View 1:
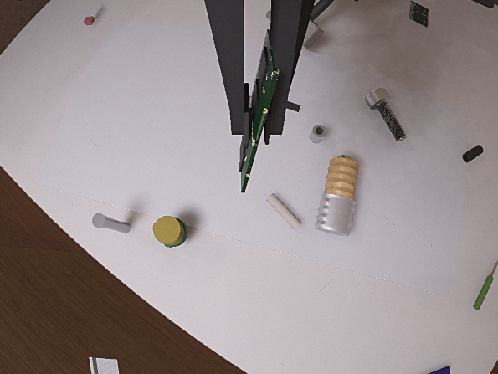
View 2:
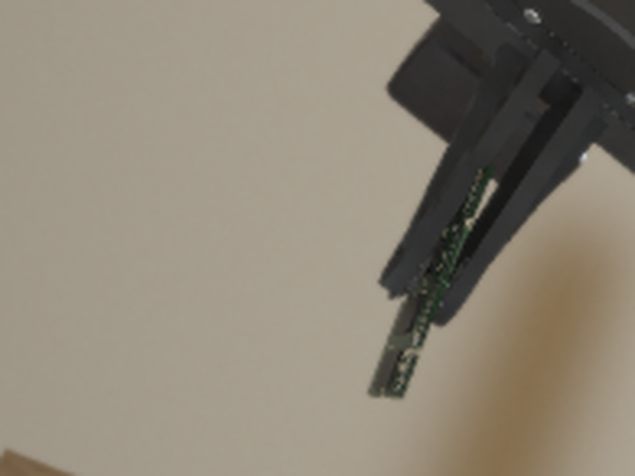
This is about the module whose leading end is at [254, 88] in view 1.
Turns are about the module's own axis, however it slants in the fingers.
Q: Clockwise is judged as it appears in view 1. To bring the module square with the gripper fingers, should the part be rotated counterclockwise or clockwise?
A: Counterclockwise
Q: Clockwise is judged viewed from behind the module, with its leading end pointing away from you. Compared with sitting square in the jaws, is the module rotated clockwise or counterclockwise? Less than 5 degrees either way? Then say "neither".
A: Clockwise
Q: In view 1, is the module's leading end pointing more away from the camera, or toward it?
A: Away
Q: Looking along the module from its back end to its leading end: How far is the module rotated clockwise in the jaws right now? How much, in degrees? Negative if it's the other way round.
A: 10.1
